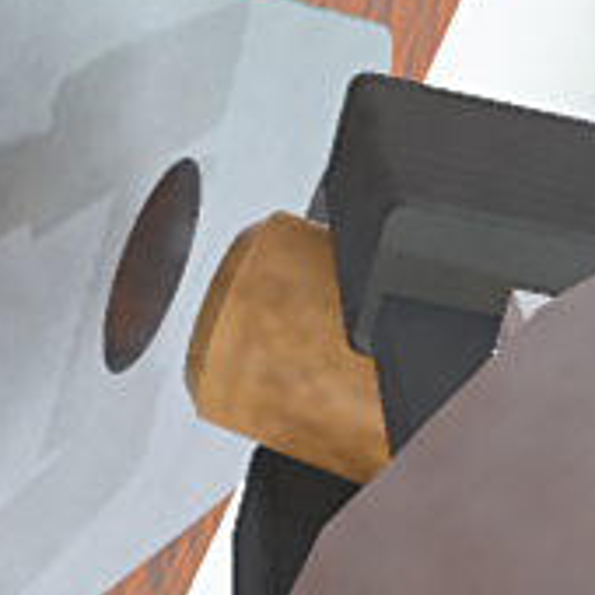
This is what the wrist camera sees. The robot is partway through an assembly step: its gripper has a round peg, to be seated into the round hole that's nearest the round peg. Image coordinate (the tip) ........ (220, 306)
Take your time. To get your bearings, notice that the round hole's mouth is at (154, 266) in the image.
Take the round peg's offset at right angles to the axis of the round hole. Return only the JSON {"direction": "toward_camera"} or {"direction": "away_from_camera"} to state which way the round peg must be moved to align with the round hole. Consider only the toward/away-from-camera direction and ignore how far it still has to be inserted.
{"direction": "away_from_camera"}
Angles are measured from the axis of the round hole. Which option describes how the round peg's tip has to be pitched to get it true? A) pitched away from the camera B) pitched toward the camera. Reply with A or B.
A
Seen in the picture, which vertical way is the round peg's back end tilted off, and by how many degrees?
Down, 2°
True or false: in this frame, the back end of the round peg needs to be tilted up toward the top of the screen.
True
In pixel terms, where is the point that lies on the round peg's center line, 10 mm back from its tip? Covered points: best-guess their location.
(343, 354)
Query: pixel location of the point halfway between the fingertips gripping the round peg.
(449, 351)
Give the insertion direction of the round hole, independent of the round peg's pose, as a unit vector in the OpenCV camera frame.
[-0.92, -0.30, 0.26]
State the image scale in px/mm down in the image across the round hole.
12.8
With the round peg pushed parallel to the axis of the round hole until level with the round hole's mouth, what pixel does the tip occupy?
(139, 277)
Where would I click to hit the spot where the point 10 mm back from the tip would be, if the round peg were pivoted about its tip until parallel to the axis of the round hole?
(344, 350)
